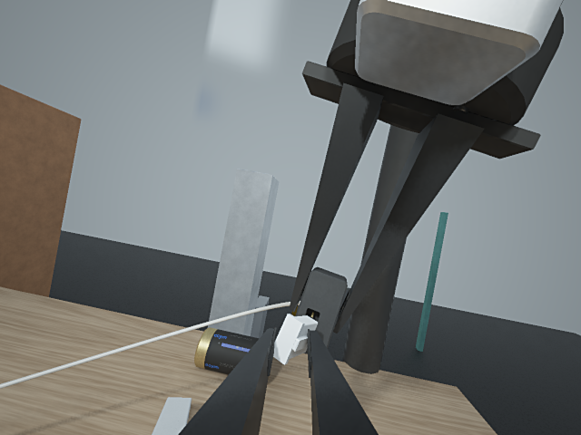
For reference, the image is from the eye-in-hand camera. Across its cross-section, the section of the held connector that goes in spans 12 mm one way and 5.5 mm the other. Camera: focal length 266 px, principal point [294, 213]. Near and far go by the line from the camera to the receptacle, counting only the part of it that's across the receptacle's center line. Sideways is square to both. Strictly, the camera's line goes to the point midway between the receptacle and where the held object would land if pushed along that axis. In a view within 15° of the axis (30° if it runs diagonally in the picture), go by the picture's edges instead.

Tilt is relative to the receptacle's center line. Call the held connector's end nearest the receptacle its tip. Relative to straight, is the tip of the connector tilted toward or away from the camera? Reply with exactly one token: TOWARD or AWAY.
AWAY
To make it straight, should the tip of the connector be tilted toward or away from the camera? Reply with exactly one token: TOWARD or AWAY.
TOWARD
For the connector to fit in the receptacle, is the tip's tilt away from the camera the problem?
Yes
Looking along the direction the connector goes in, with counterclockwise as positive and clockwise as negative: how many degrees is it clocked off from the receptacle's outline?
-5°
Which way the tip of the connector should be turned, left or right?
It should be turned to the left.
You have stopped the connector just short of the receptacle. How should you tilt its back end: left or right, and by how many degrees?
Right, 17°
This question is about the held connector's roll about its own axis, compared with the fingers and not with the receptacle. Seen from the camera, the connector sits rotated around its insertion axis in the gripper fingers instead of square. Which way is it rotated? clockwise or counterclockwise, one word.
clockwise
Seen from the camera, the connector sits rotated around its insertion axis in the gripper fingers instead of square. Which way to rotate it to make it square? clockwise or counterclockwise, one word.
counterclockwise
